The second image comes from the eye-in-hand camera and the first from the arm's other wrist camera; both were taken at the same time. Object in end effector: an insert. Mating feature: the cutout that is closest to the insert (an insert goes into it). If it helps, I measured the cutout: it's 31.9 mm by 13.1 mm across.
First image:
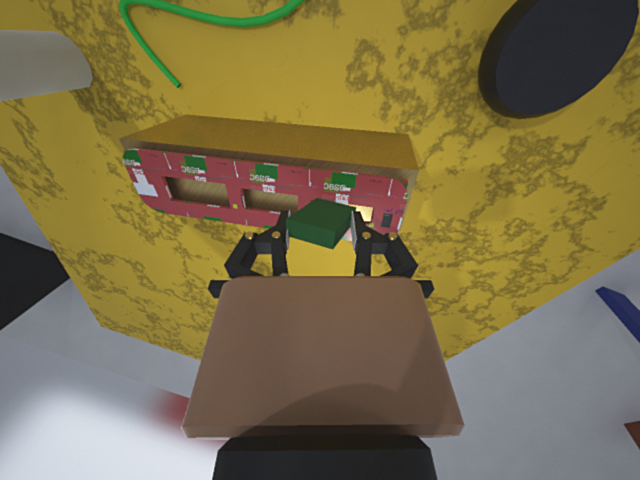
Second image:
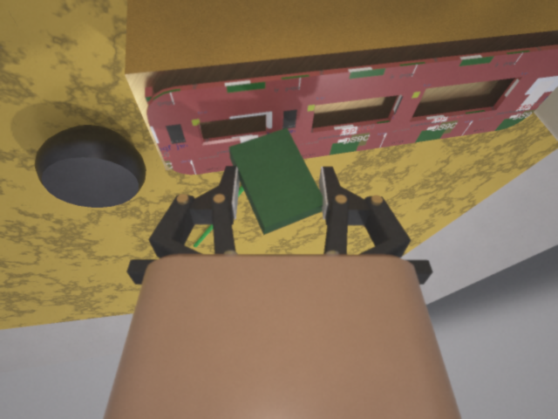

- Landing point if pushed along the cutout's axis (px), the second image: [256, 134]
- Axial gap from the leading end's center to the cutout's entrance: 6 mm
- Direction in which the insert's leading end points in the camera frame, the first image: [0.39, -0.43, 0.81]
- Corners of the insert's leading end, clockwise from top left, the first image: [316, 197], [356, 207], [354, 222], [315, 212]
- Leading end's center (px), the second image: [258, 143]
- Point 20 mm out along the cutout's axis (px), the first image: [346, 229]
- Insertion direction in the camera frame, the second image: [-0.21, -0.85, 0.49]
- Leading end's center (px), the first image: [335, 209]
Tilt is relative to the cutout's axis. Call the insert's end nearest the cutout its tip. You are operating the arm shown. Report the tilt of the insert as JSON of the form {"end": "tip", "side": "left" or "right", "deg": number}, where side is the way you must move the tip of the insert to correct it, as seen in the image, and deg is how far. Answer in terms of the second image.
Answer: {"end": "tip", "side": "right", "deg": 11}
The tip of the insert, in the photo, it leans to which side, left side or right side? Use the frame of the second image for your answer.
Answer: left
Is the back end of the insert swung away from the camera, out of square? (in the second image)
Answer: Yes
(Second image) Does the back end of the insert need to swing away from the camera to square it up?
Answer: No
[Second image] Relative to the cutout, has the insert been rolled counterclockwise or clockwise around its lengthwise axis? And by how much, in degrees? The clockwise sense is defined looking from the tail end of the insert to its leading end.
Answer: 0 deg
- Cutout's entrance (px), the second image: [234, 130]
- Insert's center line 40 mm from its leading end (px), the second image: [292, 214]
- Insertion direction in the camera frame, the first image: [0.19, -0.63, 0.76]
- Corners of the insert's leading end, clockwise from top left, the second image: [228, 146], [287, 127], [284, 140], [229, 158]
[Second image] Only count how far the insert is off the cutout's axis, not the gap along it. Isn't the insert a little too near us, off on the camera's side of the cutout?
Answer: No
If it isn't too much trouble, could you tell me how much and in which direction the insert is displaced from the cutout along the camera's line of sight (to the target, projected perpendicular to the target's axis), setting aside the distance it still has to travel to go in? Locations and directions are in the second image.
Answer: 6 mm away from the camera
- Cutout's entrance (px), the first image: [349, 213]
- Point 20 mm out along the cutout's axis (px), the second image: [241, 162]
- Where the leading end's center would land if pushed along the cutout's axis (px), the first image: [336, 205]
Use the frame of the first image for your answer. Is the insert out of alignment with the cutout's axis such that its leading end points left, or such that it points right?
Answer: Right
